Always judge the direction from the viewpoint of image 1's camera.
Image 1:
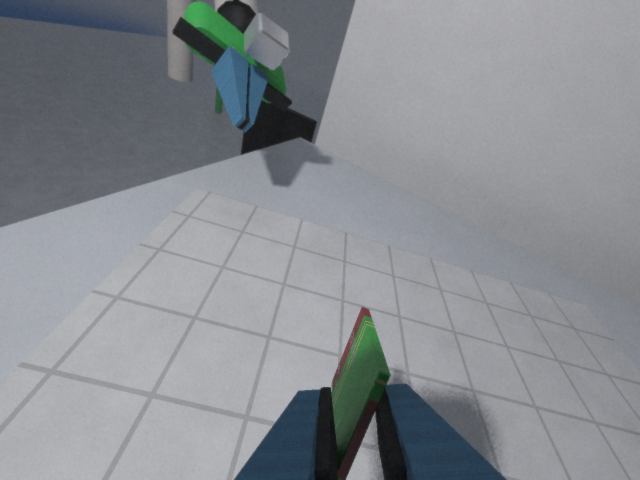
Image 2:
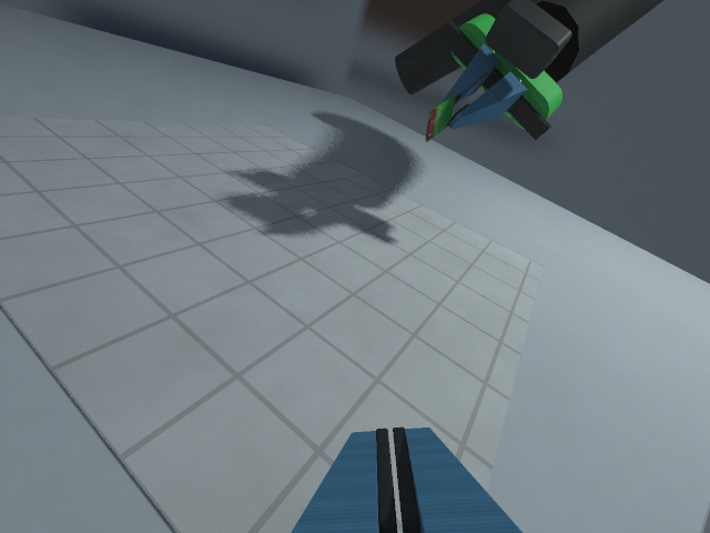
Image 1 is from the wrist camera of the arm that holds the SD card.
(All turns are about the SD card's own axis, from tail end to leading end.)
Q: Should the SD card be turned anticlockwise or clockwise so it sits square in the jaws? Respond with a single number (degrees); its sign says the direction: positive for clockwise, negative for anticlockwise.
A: -26

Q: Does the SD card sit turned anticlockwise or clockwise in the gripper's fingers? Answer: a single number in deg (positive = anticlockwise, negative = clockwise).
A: -26
